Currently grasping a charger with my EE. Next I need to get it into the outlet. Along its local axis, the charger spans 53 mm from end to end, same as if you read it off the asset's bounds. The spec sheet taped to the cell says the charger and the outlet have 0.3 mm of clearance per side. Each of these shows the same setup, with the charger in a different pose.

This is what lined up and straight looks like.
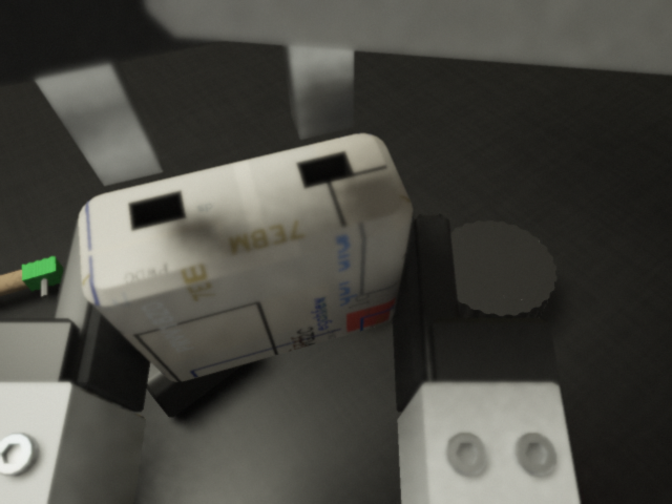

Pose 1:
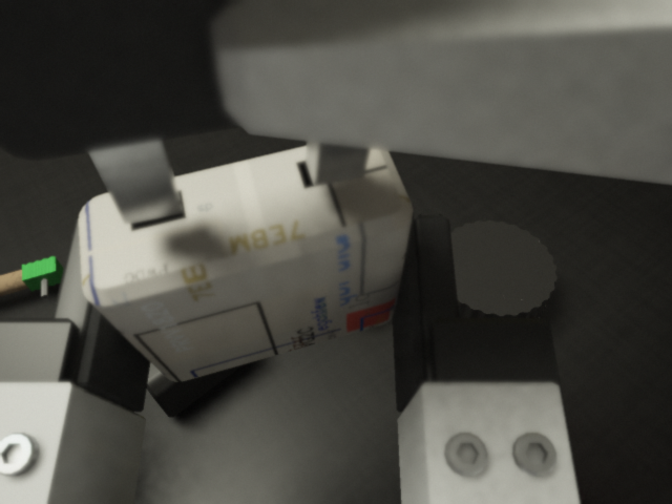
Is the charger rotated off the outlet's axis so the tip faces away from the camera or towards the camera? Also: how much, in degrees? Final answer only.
Away, 4°
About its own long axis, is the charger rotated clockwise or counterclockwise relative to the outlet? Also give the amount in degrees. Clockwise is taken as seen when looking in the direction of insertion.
Counterclockwise, 1°
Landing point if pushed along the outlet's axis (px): x=251, y=206

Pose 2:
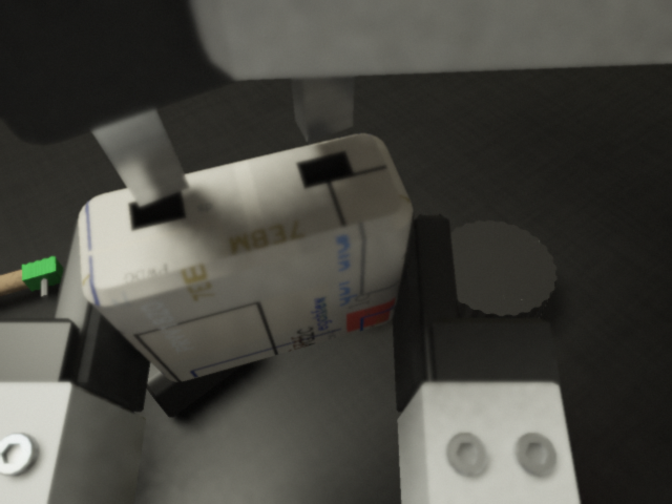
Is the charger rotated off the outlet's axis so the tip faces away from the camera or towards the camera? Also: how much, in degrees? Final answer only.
Away, 3°
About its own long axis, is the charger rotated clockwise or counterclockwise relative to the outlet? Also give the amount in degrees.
Counterclockwise, 9°
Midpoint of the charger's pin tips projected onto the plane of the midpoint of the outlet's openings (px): x=248, y=169

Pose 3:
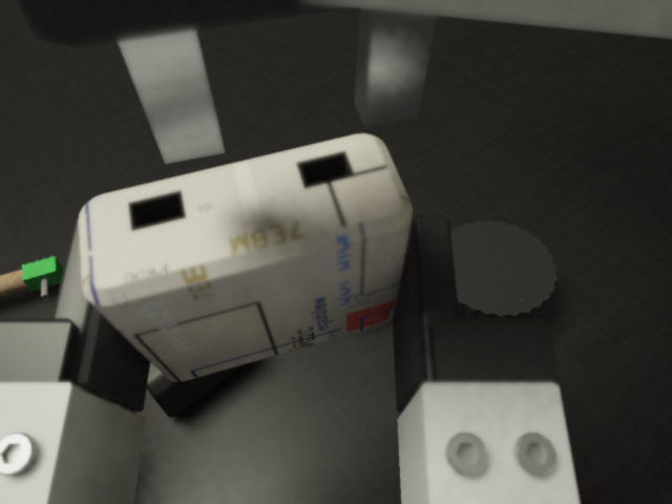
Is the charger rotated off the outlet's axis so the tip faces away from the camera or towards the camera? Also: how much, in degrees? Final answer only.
Towards, 1°
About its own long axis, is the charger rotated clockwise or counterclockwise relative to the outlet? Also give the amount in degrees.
Clockwise, 2°
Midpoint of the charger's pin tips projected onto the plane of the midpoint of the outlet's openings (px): x=299, y=183

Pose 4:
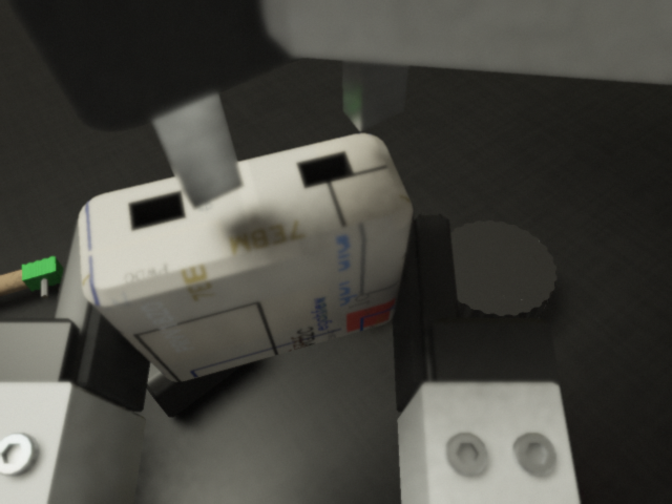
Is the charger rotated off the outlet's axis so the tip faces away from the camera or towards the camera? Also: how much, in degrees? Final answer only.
0°
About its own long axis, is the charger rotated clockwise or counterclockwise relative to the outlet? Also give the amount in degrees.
Counterclockwise, 15°
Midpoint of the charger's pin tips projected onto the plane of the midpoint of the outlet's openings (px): x=300, y=178
